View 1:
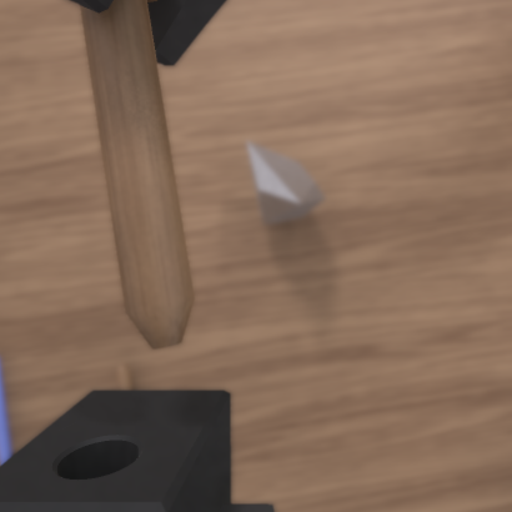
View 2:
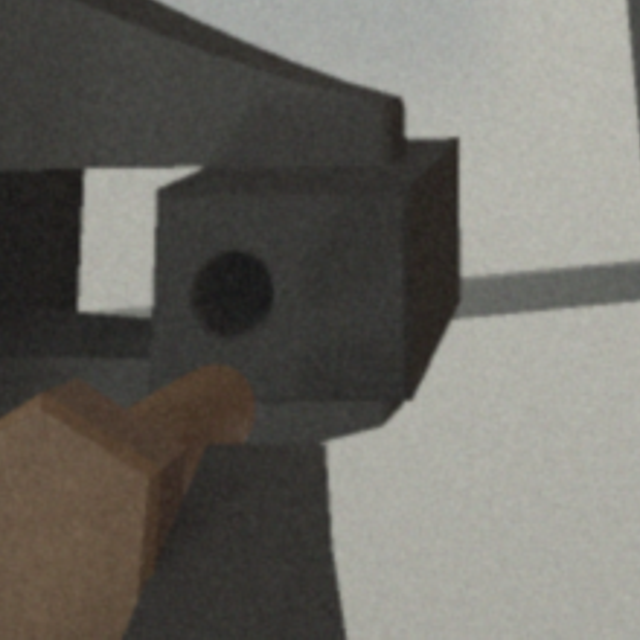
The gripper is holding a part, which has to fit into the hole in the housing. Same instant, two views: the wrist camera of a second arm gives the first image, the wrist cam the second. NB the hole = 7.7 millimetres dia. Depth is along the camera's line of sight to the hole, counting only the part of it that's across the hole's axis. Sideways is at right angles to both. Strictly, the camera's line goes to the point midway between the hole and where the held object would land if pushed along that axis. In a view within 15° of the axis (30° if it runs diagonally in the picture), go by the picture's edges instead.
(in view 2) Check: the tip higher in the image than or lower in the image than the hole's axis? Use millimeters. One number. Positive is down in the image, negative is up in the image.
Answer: 6
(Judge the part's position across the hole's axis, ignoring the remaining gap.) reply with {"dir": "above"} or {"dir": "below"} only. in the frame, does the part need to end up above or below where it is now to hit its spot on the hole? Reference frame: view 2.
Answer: {"dir": "above"}
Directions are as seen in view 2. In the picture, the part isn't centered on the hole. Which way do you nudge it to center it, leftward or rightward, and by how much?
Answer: Leftward, 3 mm
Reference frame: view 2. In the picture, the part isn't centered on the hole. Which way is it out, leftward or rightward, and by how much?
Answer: Rightward, 3 mm
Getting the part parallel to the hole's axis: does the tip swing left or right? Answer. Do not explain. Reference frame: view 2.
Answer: Right
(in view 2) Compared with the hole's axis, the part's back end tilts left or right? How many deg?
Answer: 7° right
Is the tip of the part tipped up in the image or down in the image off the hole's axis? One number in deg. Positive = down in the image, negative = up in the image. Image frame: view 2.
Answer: 11
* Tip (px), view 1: [167, 345]
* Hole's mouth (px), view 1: [99, 455]
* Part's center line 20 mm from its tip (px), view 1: [139, 165]
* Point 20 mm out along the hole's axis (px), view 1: [94, 262]
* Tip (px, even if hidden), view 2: [220, 405]
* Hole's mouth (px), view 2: [233, 294]
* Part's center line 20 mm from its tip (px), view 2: [164, 449]
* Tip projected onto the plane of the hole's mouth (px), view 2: [258, 364]
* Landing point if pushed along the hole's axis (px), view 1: [168, 442]
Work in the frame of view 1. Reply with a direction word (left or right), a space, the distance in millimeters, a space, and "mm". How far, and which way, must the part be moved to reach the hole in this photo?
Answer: left 7 mm
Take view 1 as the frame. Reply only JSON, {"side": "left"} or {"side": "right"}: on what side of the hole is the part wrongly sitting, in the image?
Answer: {"side": "right"}
